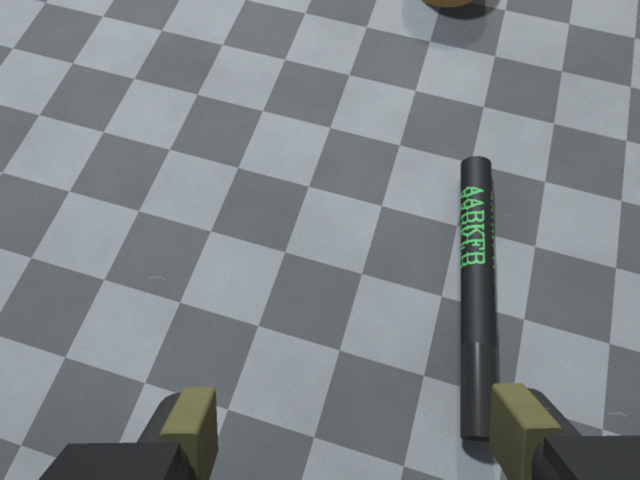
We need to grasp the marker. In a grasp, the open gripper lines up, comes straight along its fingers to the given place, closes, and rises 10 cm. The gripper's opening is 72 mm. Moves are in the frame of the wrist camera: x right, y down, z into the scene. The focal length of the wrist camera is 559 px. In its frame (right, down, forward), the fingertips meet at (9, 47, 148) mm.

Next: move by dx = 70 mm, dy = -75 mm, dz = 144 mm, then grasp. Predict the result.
It's held firmly, and lifts cleanly.

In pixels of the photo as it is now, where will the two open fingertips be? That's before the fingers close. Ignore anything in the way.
(402, 187) and (540, 186)

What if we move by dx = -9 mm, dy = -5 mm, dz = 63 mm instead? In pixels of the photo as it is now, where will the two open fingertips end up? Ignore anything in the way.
(224, 352) and (415, 350)

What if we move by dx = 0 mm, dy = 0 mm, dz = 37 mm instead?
(238, 383) and (455, 381)

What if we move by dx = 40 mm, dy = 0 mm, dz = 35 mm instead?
(360, 386) and (580, 383)

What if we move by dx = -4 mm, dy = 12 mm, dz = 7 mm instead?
(209, 456) and (469, 452)

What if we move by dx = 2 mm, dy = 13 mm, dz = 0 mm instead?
(225, 470) and (497, 466)

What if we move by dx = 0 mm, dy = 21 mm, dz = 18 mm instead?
(228, 470) and (471, 466)

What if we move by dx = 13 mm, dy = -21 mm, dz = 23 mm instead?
(275, 326) and (510, 323)

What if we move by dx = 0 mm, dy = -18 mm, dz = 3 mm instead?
(219, 351) and (486, 348)
